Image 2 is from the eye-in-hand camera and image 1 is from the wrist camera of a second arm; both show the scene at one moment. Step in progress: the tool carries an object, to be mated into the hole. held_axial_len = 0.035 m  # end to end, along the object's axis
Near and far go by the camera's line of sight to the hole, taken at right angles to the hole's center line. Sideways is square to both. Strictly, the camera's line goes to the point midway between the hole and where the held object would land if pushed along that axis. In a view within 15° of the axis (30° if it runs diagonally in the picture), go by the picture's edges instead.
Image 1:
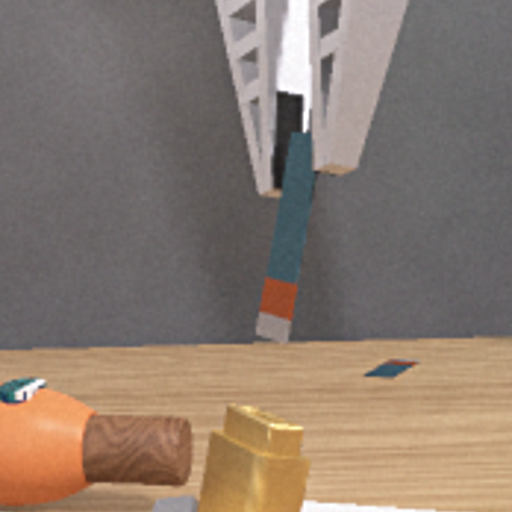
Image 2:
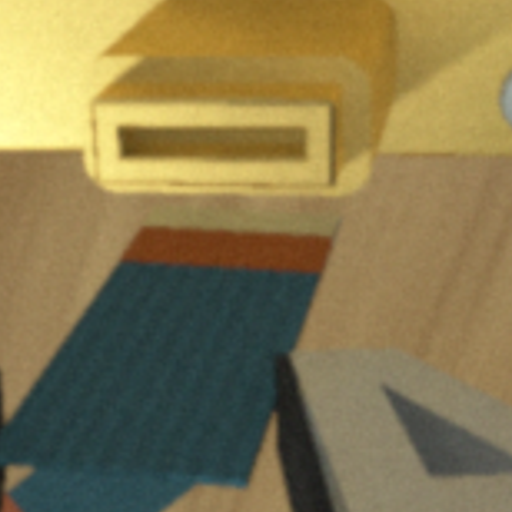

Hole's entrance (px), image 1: [264, 415]
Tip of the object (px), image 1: [271, 338]
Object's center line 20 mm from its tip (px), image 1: [291, 222]
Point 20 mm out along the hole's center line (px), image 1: [285, 298]
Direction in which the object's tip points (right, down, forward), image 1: [-0.16, 0.98, 0.14]
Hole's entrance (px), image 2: [210, 144]
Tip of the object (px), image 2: [247, 215]
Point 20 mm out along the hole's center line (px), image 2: [148, 236]
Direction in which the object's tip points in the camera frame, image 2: [0.26, -0.29, 0.92]
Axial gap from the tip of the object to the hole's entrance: 0.0126 m
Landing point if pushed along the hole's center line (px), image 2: [276, 158]
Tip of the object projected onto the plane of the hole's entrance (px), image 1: [258, 410]
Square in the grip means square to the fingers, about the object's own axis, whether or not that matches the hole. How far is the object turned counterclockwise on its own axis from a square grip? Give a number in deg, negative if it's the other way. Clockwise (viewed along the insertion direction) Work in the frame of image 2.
-2
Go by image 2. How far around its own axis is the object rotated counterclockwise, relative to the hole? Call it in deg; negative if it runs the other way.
-2
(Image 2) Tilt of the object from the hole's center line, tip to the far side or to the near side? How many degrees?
0°
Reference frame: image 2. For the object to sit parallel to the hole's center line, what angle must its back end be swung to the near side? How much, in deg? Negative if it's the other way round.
0
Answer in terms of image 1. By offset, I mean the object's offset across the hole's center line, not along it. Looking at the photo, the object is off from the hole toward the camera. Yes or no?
No
